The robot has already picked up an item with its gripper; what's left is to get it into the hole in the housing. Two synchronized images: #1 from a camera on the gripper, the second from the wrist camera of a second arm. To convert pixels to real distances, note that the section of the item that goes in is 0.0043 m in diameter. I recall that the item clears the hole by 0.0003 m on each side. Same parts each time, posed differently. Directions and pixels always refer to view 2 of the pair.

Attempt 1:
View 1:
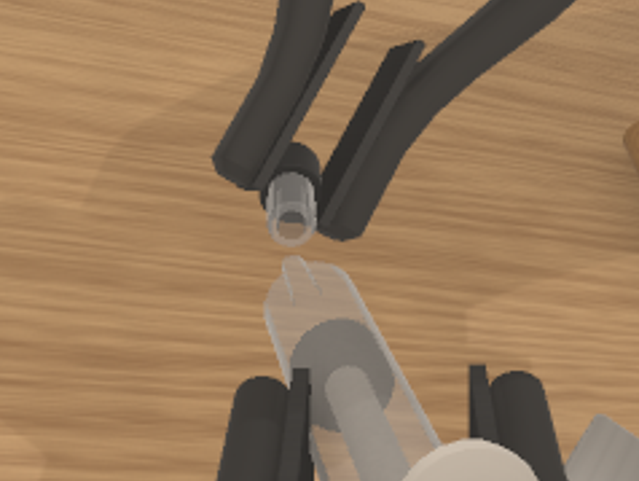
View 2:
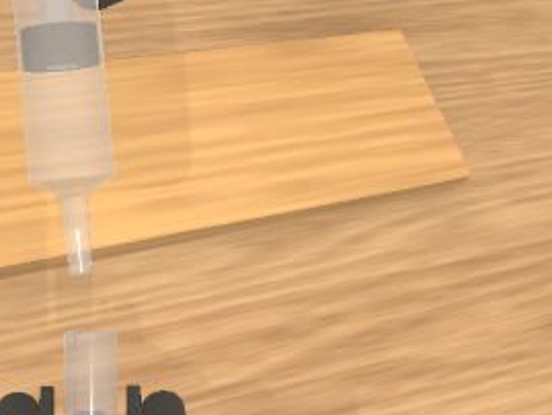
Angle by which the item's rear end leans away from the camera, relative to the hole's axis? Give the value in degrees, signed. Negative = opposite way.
-8

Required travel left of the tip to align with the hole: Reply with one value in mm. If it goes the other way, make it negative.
-1.6

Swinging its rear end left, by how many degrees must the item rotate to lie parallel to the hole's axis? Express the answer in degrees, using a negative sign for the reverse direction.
-6

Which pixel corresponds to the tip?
(81, 273)

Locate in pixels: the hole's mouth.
(91, 330)

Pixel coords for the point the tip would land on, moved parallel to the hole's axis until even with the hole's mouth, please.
(80, 330)

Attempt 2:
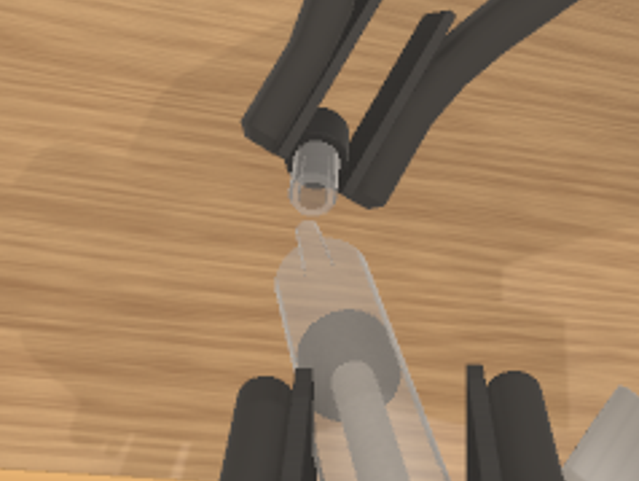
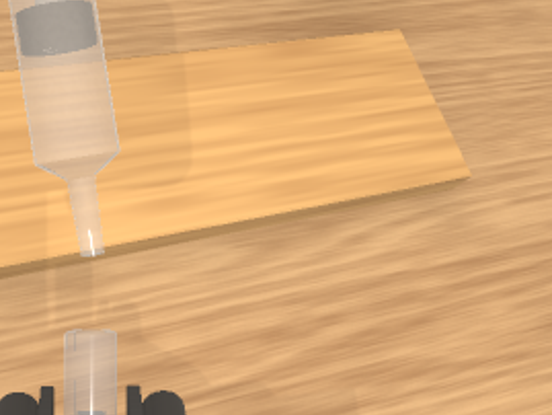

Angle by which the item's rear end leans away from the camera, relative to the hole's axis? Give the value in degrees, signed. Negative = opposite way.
-7

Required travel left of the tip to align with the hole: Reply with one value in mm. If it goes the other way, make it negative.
0.2

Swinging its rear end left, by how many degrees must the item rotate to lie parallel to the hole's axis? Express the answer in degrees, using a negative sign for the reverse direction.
-9

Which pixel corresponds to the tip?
(93, 254)

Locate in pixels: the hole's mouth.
(91, 330)

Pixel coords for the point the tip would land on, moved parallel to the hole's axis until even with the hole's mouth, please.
(92, 330)

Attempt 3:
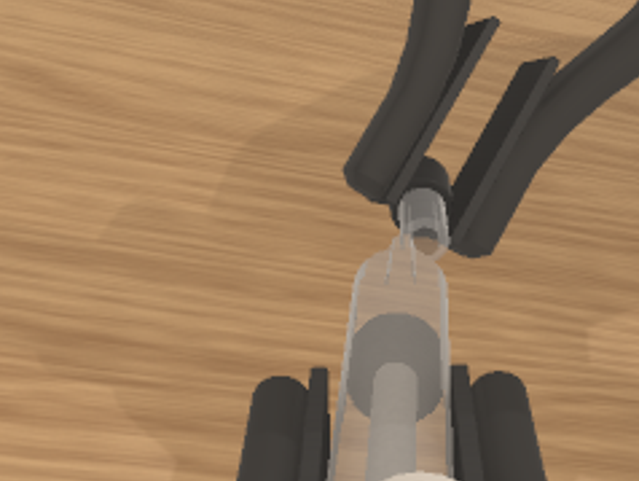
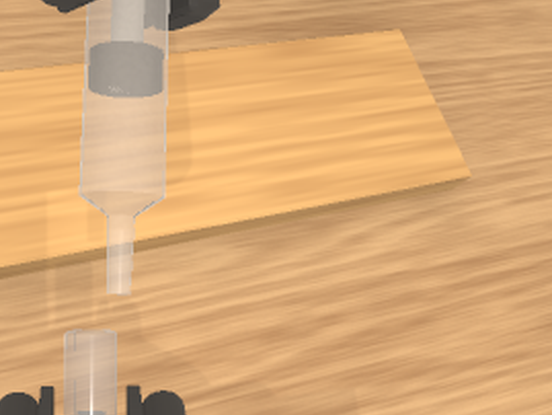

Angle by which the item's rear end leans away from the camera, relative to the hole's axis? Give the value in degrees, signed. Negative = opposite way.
1

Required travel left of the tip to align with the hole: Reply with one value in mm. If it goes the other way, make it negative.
4.1

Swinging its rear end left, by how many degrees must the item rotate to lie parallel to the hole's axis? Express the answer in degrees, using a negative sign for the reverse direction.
2

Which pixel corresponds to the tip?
(118, 294)

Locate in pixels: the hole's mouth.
(91, 330)

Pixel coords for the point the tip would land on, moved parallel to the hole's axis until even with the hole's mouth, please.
(118, 330)

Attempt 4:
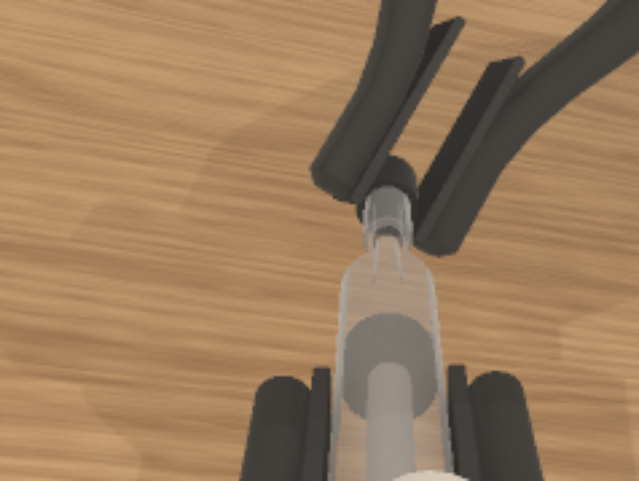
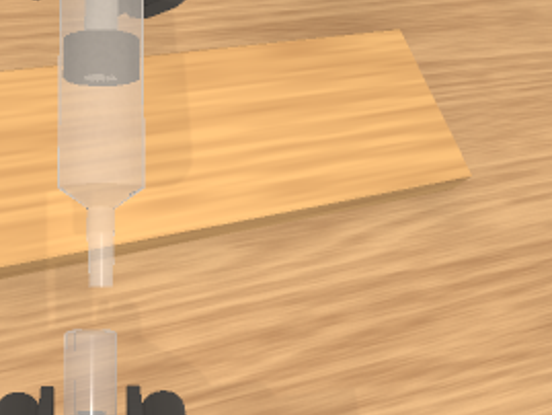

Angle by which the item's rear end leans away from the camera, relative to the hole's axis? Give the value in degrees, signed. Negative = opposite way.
0

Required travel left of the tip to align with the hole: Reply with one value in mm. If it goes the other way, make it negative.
1.4

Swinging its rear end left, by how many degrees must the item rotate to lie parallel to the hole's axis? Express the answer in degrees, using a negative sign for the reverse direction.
0

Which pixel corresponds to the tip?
(100, 287)

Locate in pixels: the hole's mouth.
(91, 330)

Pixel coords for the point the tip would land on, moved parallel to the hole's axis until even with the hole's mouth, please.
(100, 331)
